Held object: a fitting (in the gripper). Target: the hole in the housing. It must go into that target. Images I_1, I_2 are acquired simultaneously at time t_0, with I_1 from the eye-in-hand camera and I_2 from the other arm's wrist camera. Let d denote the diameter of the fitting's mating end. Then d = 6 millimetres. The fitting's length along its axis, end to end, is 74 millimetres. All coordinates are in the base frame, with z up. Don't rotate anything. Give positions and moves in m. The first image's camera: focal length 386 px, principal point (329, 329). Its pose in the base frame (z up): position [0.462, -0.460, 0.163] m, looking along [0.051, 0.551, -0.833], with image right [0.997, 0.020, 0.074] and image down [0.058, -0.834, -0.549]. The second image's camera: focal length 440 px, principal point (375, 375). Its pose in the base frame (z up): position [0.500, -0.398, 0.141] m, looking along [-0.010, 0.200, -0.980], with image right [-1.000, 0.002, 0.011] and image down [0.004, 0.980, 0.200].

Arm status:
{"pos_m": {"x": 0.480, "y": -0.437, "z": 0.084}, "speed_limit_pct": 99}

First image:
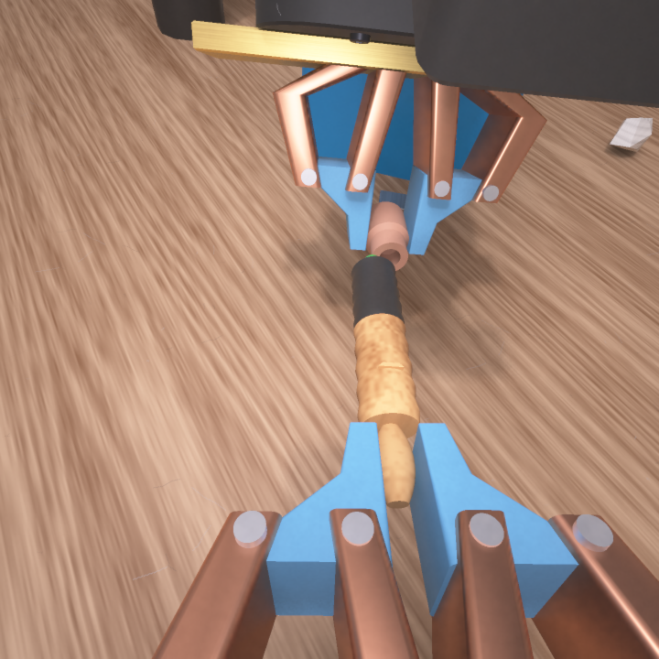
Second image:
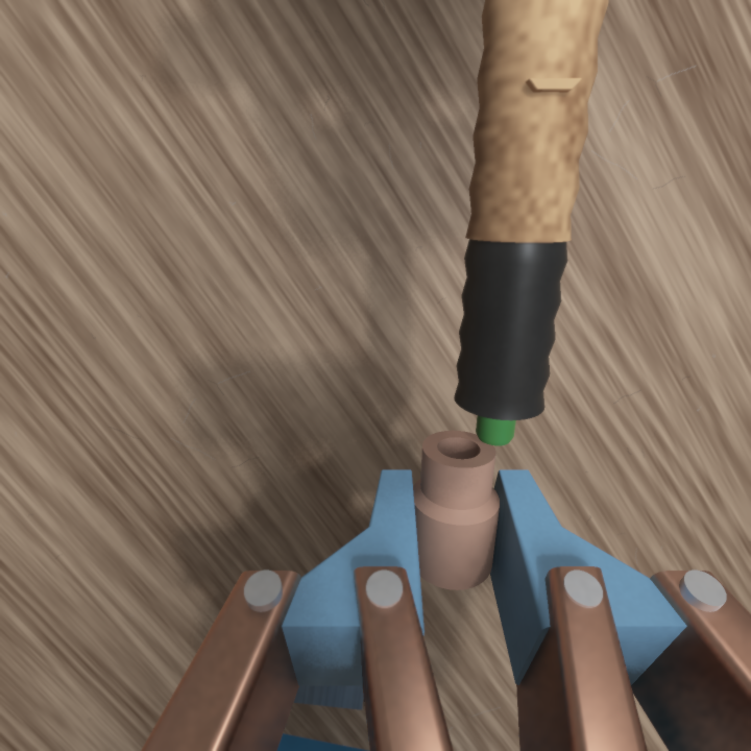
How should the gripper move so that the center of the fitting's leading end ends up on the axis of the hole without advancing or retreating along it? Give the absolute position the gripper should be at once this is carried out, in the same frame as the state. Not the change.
{"x": 0.486, "y": -0.437, "z": 0.085}
